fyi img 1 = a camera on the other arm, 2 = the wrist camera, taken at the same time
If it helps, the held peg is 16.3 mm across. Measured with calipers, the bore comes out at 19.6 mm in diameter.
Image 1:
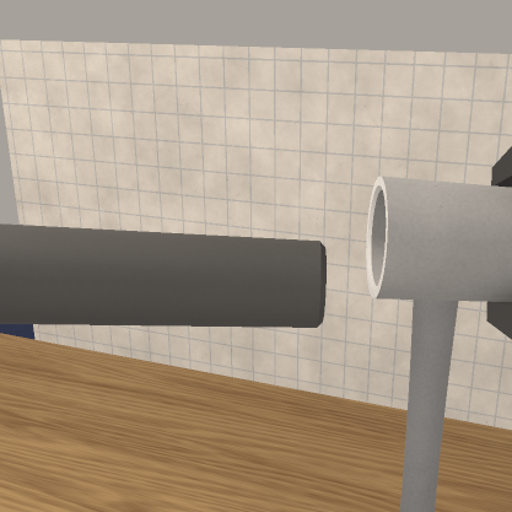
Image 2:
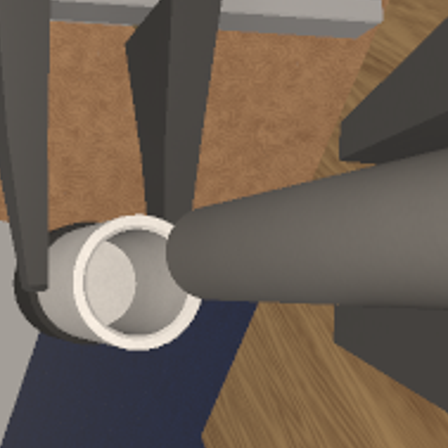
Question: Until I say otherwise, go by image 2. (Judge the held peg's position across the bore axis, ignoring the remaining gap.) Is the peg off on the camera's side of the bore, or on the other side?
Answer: the other side

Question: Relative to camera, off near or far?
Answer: Far

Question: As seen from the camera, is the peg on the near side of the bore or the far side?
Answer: far

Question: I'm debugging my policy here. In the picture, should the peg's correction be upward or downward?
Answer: Downward
